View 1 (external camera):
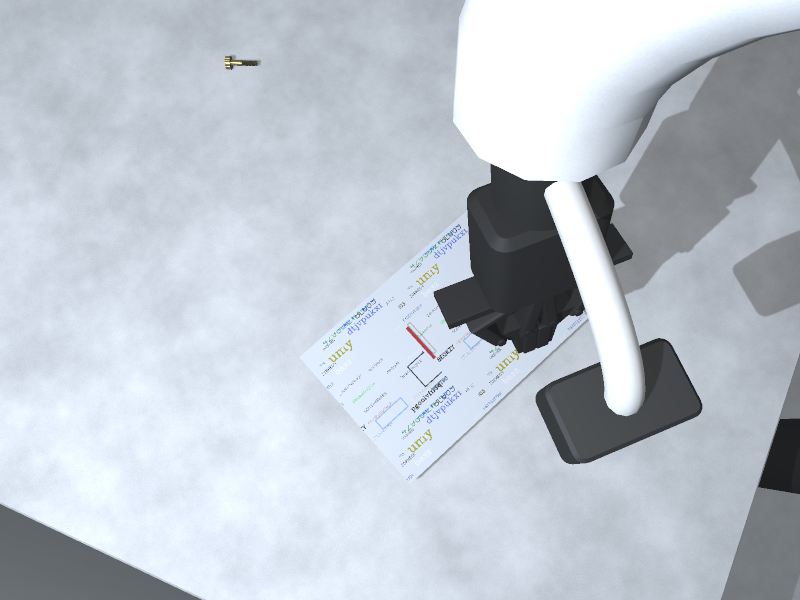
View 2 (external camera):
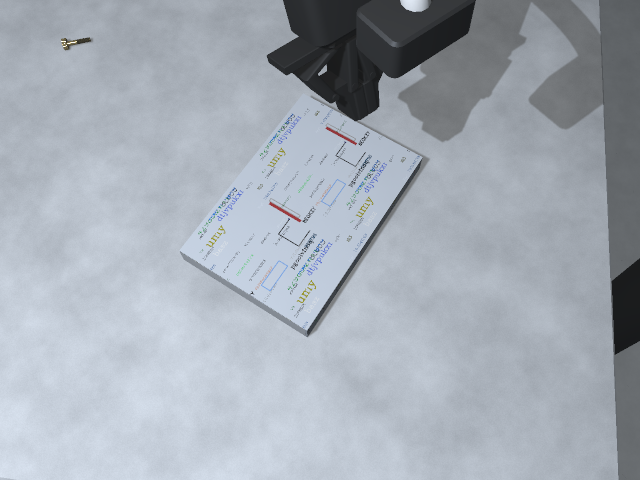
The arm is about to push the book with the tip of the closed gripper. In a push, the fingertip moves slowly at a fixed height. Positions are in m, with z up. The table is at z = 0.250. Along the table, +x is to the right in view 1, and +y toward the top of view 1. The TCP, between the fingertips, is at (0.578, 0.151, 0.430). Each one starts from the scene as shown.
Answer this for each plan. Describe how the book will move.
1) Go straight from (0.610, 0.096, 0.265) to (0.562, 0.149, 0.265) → It slides along with almost no turn.
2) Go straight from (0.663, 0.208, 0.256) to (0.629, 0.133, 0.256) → It slides, and turns clockwise by about 30° (seen from above).
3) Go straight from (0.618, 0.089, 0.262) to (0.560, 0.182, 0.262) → It slides, and turns counterclockwise by about 15° (seen from above).
